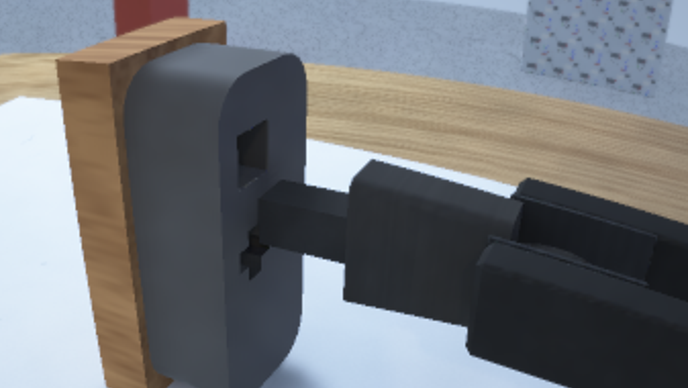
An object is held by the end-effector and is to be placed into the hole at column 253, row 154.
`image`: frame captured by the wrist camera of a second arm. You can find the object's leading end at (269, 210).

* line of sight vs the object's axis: 66°
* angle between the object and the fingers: 3°
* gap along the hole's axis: 0.0010 m
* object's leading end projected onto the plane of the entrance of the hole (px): (264, 209)
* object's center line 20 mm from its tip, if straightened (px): (365, 235)
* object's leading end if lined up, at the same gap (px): (258, 155)
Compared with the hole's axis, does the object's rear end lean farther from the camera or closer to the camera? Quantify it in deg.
3° farther
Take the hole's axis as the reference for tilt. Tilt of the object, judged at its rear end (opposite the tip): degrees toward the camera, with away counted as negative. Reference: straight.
-3°
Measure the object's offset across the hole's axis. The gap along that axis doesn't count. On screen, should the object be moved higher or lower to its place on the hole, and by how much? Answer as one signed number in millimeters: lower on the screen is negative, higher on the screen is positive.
+9.6 mm
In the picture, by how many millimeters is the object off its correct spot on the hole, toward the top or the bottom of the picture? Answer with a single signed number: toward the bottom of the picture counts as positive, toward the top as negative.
+9.6 mm
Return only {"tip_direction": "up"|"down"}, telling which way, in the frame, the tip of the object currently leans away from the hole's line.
{"tip_direction": "down"}
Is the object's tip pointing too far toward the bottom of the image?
Yes
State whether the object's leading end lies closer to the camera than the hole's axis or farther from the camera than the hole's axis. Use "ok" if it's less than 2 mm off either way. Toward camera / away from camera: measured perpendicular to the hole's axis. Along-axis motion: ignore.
farther
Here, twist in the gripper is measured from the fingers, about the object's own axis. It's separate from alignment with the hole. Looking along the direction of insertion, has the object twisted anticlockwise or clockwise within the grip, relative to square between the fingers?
clockwise
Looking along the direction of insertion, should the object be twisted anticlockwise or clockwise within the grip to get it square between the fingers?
anticlockwise
